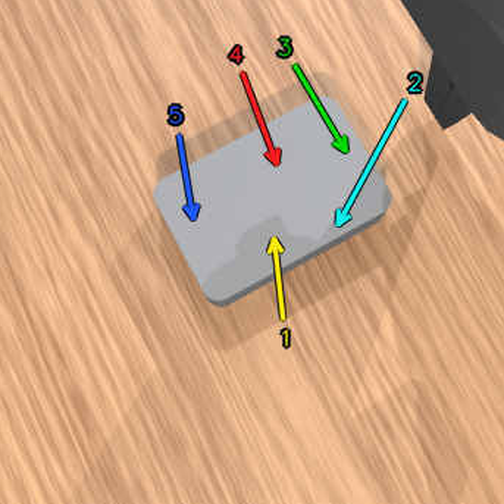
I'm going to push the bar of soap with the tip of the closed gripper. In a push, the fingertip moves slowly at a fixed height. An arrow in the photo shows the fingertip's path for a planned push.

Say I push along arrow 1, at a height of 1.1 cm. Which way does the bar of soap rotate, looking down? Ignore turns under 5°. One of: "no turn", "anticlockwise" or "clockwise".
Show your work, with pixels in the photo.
The push goes from (283, 318) to (274, 239).
In the photo, it goes mostly up.
The center of mass is at (272, 201).
The push's line passes through the center of mass.
Pushing up, through the center of mass, slides it with almost no turn.
Answer: no turn
